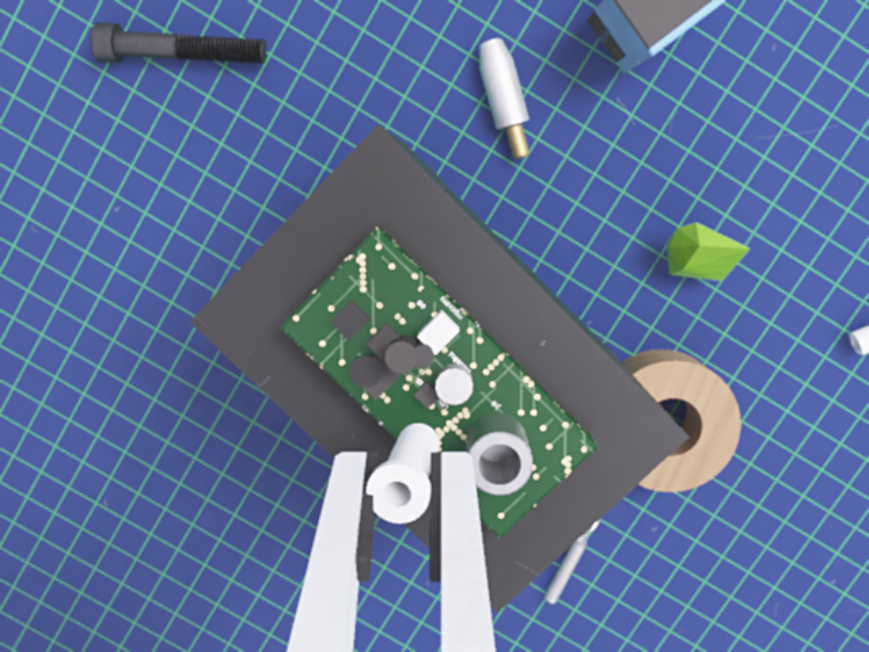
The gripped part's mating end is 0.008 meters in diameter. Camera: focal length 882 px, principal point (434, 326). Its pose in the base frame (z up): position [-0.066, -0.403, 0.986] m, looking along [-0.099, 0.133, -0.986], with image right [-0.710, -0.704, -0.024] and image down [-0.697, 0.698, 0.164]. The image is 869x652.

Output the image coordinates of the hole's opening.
(499, 464)
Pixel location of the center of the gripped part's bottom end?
(418, 442)
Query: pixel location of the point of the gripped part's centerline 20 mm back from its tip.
(400, 486)
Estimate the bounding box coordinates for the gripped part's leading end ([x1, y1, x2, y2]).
[398, 423, 438, 461]
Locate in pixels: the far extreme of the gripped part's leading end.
(419, 461)
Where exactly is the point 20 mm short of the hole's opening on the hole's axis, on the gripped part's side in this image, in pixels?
(505, 501)
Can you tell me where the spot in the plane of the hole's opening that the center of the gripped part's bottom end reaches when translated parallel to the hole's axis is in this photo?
(418, 441)
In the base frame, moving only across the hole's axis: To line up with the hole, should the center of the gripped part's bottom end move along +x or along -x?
-x
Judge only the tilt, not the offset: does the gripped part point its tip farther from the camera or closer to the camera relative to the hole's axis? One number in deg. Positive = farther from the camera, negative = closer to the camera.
-5.2
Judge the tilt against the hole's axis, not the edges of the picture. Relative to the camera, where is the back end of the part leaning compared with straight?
Away from the camera
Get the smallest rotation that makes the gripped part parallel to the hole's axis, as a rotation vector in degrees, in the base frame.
[8, -1, 0]
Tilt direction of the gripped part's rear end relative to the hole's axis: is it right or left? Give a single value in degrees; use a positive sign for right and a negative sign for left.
-6.7
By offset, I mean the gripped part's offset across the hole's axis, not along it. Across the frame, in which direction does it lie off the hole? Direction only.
left
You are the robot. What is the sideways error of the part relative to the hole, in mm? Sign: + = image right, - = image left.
-15.8 mm
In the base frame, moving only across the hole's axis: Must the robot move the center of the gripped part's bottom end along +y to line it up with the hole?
No
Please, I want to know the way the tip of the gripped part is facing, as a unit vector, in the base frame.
[-0.02, -0.15, -0.99]
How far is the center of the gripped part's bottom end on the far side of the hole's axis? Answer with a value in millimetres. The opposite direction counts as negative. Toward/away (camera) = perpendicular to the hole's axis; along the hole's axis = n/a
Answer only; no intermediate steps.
-4.8
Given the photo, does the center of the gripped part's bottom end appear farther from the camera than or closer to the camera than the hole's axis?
Closer
